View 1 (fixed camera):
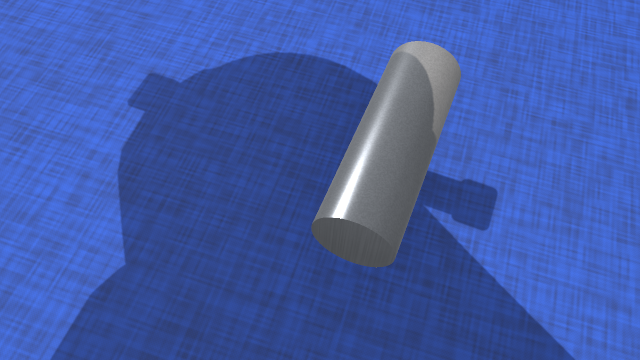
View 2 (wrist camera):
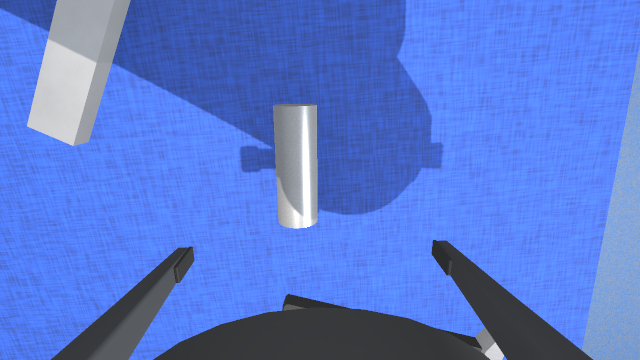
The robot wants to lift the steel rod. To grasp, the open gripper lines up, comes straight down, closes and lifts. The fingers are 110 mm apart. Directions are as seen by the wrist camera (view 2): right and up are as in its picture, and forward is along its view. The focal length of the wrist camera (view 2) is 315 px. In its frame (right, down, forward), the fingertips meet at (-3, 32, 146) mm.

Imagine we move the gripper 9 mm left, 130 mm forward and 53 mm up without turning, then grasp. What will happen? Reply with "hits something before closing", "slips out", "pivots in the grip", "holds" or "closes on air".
holds

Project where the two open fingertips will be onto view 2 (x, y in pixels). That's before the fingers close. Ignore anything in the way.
(243, 157) and (369, 155)

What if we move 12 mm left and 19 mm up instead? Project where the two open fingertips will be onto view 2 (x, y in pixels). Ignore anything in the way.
(168, 212) and (406, 207)

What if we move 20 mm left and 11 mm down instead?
(150, 276) and (389, 269)

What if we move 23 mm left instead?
(142, 253) and (381, 246)
